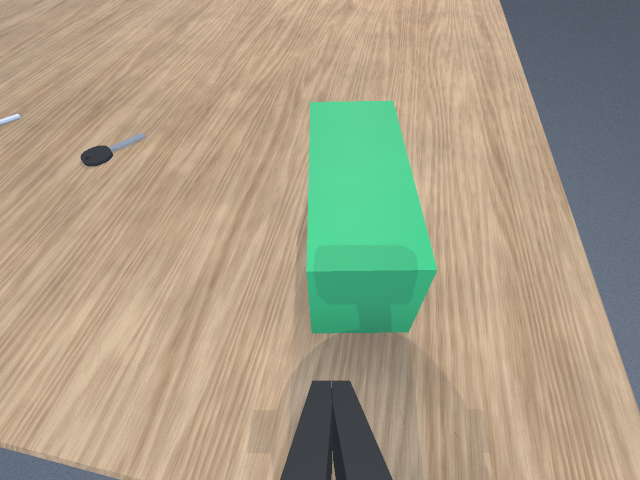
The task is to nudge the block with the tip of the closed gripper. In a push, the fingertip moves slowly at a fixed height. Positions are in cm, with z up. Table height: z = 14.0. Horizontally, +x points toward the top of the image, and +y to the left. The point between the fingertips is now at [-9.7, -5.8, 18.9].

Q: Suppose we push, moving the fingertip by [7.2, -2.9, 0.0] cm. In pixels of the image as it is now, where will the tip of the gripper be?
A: [386, 249]

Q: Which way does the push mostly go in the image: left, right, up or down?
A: up

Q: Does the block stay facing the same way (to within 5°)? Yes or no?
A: No
